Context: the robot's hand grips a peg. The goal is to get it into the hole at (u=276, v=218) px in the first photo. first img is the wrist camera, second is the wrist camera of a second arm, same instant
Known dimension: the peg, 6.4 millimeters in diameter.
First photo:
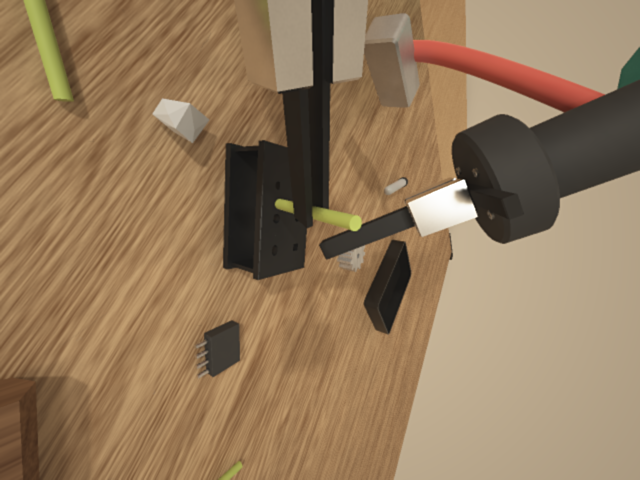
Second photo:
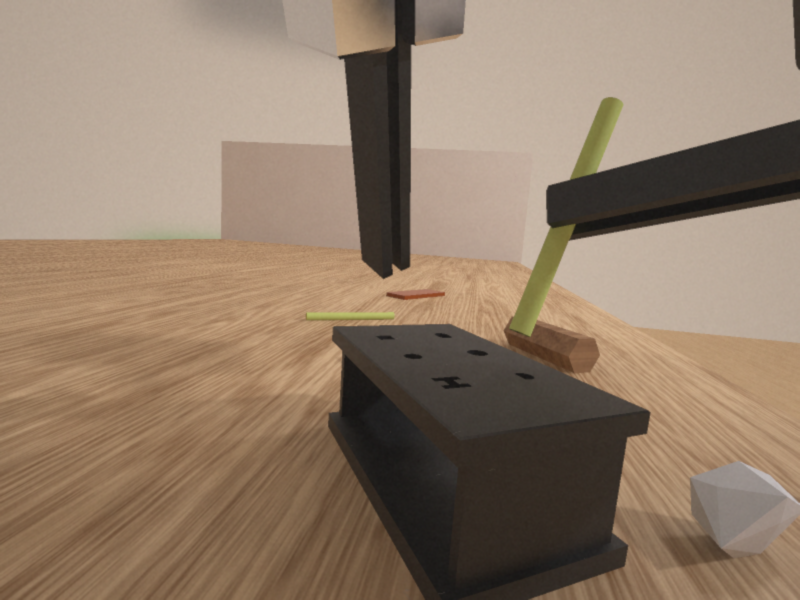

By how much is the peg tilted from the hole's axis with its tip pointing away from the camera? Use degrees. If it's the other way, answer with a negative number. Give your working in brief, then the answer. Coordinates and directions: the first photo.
If it were straight, the peg would be seen about 46° from end-on
It's seen about 25° from end-on
Its rear end leans 46 - 25 = 21° nearer to the camera, so its tip points further from the camera
Answer: +21

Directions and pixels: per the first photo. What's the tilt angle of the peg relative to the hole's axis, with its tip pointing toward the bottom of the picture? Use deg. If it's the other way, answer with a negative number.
-4

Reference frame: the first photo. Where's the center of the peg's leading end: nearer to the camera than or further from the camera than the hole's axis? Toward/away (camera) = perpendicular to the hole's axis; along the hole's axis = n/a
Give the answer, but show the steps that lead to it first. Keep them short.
The first photo: tip at (279, 204), hole at (276, 218)
The second photo: tip at (519, 332), hole at (477, 352)
Let g be the gap along the axis, d the offset away from the first photo's camera, and s the offset downward in the first photo
s ≈ -9.8 mm
In the first photo it looks 0.8 mm out along the axis: 0.72 g + 0.69 d + 0.03 s = 0.8
In the second photo it looks 7.3 mm out along the axis: 0.97 g - 0.13 d + 0.22 s = 7.3
Solving: g = 8.7 mm, d = -7.5 mm
Answer: nearer
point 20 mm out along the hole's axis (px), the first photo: (298, 222)
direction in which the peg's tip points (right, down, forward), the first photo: [-0.54, -0.22, 0.81]
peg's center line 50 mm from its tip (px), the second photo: (581, 178)
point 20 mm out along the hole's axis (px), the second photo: (483, 289)
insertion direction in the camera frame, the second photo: [-0.07, 0.99, 0.15]
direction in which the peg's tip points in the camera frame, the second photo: [-0.39, 0.92, -0.05]
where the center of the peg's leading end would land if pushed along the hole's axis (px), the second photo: (516, 361)
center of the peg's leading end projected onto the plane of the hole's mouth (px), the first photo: (270, 203)
